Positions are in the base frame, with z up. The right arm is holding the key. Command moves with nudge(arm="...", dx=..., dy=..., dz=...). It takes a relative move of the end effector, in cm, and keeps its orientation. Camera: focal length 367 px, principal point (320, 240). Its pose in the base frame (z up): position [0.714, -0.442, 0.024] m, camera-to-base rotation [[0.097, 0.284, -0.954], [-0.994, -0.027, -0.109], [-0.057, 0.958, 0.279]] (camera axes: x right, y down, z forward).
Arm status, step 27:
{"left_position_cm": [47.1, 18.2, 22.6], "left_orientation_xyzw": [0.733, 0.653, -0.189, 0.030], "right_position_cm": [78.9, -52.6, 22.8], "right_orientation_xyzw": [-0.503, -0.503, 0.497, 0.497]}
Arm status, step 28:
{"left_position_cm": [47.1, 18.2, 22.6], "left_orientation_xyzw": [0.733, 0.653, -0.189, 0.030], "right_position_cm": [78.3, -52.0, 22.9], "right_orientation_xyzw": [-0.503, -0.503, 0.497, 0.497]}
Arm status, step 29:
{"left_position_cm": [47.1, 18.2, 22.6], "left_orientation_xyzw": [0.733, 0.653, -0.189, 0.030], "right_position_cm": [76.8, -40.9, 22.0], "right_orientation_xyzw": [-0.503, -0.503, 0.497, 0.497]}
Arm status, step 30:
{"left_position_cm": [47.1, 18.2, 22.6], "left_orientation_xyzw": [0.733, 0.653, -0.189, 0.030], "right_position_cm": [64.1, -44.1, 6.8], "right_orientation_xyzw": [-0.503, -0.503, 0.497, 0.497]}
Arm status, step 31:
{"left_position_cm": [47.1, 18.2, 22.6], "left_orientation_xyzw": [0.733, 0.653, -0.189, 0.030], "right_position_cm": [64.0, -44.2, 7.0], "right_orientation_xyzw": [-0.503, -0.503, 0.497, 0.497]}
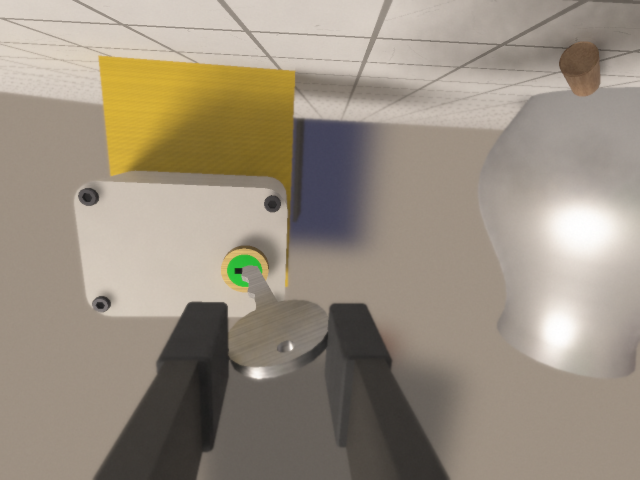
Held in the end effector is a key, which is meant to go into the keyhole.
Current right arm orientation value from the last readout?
[-0.503, -0.503, 0.497, 0.497]
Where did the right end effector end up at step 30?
[64.1, -44.1, 6.8]
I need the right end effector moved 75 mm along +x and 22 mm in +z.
nudge(arm="right", dx=7.5, dy=0.0, dz=2.2)
